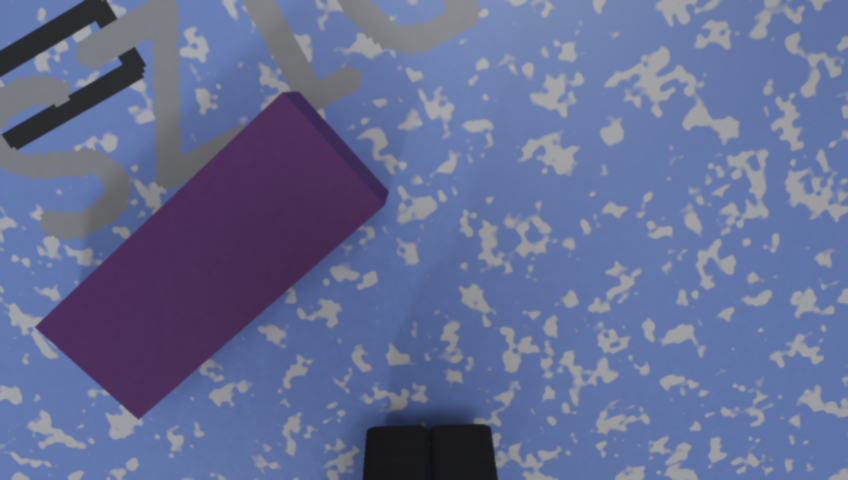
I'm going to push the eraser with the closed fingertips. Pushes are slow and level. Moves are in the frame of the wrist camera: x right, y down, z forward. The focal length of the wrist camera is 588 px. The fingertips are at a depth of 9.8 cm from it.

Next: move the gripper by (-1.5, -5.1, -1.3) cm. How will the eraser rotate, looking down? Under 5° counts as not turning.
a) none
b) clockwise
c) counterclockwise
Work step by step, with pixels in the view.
The push goes from (429, 462) to (326, 140).
In the view, it goes mostly up.
The center of mass is at (218, 256).
The push's line passes right of the center of mass.
Pushing up, right of the center of mass, turns it counterclockwise.
Answer: c
